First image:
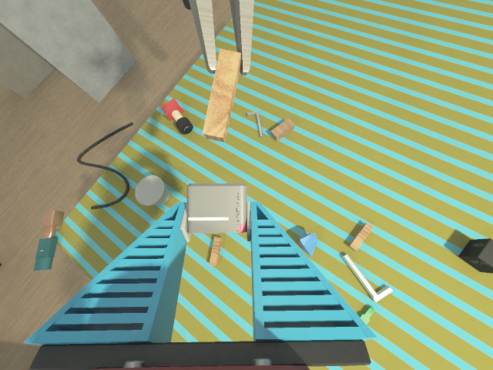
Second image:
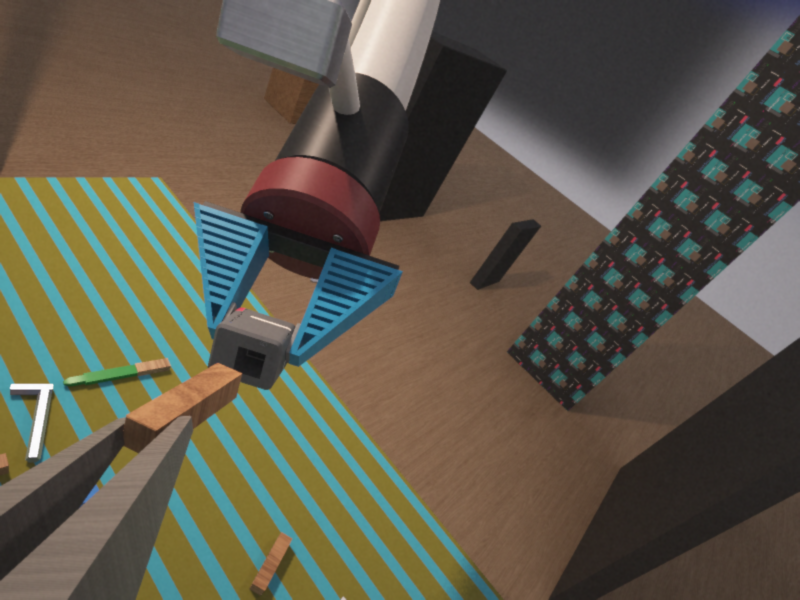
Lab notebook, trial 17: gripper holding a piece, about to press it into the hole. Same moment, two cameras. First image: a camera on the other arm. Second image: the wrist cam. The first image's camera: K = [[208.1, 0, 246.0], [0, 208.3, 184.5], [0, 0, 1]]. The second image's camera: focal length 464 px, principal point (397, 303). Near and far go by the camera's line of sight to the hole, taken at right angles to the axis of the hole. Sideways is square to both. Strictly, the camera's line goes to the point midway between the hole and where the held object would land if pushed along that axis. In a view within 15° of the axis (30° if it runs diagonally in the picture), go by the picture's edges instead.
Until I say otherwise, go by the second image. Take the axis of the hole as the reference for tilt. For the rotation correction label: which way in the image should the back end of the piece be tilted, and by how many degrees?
Right, 11°

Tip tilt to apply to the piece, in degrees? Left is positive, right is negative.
+11°

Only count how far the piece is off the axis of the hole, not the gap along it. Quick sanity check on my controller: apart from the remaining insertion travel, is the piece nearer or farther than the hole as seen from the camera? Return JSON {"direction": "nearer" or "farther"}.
{"direction": "nearer"}

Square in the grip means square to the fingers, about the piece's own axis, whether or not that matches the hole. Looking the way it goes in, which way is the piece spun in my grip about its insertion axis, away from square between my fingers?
Clockwise

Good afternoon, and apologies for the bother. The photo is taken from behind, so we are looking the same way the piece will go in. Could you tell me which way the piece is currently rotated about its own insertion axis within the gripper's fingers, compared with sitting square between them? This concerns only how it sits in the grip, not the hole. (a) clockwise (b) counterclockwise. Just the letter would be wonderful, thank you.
a

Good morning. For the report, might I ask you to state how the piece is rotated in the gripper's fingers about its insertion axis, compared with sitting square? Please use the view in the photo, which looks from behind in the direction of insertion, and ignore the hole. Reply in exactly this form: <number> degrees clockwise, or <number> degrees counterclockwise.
18 degrees clockwise
